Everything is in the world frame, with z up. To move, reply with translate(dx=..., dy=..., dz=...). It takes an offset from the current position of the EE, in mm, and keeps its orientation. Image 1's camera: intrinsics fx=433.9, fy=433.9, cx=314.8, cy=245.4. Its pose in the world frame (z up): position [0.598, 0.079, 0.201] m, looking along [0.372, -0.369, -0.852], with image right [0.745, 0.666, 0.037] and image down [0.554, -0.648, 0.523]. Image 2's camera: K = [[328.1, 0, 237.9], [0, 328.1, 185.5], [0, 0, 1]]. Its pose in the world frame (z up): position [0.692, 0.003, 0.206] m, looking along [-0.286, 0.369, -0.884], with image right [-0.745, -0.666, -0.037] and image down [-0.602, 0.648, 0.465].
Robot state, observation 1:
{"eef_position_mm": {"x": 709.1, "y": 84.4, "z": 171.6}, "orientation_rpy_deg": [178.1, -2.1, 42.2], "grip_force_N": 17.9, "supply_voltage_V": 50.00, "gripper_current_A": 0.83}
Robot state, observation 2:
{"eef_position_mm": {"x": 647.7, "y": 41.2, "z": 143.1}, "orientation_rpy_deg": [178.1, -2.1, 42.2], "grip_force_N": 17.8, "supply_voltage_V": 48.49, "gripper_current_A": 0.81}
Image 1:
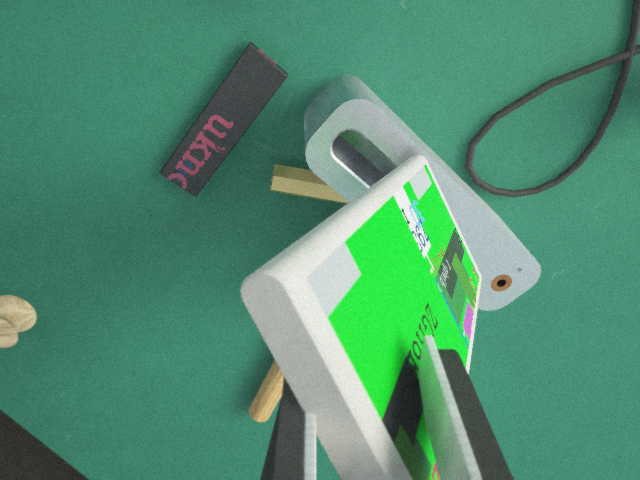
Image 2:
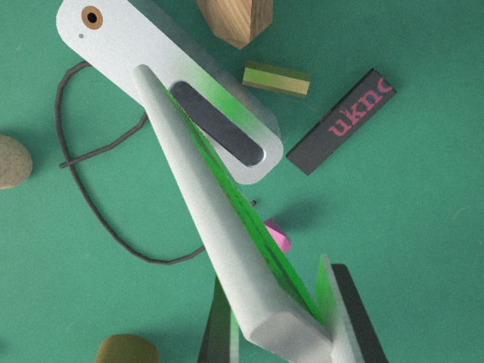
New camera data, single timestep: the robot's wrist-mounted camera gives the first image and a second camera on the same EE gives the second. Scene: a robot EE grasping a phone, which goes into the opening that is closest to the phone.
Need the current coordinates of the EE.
{"x": 647.7, "y": 41.2, "z": 143.1}
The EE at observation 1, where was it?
{"x": 709.1, "y": 84.4, "z": 171.6}
